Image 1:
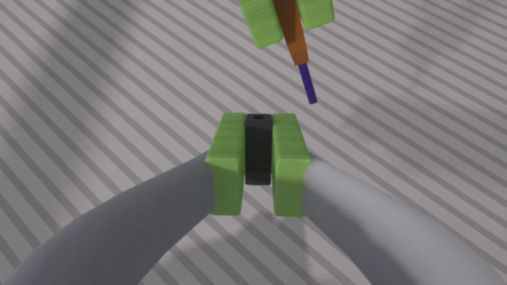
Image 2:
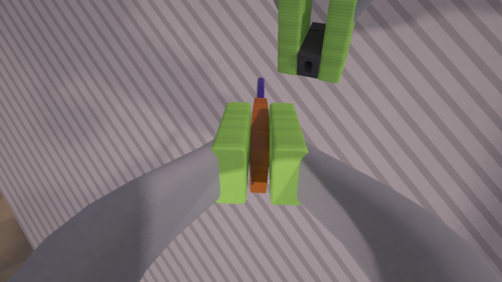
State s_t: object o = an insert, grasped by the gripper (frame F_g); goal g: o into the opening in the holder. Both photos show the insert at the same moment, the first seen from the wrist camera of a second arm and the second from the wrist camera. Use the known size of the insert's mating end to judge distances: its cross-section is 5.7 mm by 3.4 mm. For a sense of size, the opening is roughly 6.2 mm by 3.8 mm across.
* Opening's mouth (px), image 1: (259, 117)
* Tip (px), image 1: (313, 101)
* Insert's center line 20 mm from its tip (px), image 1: (298, 52)
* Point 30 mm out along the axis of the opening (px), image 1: (260, 27)
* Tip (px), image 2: (260, 82)
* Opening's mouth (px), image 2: (307, 67)
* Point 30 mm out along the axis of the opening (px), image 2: (285, 118)
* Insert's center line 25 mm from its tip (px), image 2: (260, 115)
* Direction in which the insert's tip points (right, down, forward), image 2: [0.03, -0.70, 0.71]
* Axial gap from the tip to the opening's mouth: 4 mm
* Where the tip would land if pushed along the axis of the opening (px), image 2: (263, 76)
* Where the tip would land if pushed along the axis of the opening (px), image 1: (312, 111)
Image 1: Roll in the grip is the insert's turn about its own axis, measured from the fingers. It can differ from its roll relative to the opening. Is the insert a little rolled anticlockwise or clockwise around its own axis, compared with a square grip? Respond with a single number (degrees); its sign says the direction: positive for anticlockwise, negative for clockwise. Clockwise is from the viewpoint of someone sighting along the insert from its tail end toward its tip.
-3
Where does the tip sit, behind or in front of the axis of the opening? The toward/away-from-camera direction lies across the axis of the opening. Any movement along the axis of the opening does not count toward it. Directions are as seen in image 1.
Behind
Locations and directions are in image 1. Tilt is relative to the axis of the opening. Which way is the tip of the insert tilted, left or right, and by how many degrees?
Right, 20 degrees
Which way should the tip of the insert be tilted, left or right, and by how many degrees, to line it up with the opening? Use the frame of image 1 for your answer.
Left, 20 degrees
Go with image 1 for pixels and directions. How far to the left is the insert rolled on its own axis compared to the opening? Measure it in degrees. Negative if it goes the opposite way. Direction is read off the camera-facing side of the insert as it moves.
+6
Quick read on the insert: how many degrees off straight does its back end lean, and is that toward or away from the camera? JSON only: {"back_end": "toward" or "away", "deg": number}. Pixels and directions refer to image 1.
{"back_end": "toward", "deg": 14}
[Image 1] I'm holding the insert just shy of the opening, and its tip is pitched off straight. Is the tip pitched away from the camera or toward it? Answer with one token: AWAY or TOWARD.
AWAY
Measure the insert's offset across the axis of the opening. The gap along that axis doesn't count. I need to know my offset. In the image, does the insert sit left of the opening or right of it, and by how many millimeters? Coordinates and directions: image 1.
Right of it, 20 mm
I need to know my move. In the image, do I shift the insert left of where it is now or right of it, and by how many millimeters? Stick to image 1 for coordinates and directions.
Left of it, 20 mm
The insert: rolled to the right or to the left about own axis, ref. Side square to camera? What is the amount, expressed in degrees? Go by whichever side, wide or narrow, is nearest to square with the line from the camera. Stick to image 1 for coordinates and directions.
Unclear from this view: probably between 27 degrees left and 5 degrees right. I'd look again from closer, or from another side.
